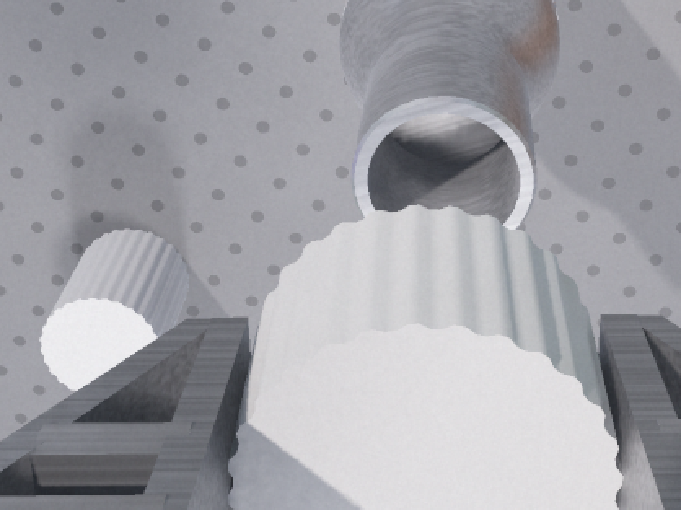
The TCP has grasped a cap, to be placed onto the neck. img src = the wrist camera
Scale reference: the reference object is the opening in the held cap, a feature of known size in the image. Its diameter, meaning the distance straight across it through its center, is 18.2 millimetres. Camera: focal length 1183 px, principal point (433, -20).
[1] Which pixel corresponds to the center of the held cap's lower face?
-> (424, 352)

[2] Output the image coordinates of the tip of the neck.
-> (443, 182)

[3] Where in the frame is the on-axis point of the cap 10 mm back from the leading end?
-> (425, 453)

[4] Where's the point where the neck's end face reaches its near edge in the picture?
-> (448, 98)

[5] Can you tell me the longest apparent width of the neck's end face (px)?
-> 187

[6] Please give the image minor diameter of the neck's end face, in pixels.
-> 164

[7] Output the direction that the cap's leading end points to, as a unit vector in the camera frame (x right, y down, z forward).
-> [-0.01, -0.34, 0.94]

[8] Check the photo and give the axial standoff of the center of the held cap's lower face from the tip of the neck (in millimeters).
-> 29.3

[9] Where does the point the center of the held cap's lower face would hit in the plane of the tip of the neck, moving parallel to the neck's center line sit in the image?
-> (436, 154)

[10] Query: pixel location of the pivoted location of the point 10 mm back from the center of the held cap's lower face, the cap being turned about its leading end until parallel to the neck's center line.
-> (418, 453)

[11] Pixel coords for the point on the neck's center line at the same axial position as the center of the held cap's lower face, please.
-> (434, 387)

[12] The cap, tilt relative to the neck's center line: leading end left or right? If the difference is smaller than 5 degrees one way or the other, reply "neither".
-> neither

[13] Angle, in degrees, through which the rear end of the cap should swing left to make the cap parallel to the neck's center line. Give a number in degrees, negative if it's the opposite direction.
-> 2

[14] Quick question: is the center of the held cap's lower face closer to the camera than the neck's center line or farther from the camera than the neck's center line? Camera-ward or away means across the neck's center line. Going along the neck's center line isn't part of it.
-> closer

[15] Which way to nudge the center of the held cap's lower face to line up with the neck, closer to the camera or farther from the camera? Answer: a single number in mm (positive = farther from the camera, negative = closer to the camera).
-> 2.9

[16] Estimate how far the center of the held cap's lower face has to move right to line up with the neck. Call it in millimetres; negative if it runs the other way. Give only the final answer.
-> 0.8

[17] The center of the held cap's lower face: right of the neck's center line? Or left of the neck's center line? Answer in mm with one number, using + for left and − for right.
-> 0.8
